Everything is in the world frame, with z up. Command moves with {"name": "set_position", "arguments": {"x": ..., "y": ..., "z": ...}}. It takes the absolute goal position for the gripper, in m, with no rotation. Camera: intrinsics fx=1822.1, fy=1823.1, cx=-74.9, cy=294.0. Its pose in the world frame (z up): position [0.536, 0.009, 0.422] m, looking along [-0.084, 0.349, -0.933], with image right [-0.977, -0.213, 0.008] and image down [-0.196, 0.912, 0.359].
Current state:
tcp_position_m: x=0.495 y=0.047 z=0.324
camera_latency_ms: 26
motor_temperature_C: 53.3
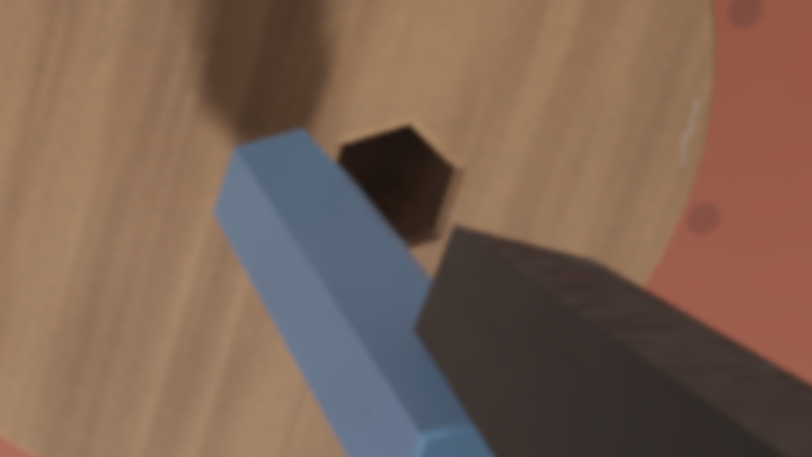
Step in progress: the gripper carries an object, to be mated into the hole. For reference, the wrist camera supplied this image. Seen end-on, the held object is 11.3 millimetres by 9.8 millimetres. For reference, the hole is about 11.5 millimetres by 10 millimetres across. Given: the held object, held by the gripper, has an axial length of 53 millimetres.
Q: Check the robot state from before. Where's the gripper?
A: x=0.495 y=0.047 z=0.324

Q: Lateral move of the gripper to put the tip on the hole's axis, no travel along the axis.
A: {"name": "set_position", "arguments": {"x": 0.484, "y": 0.046, "z": 0.324}}
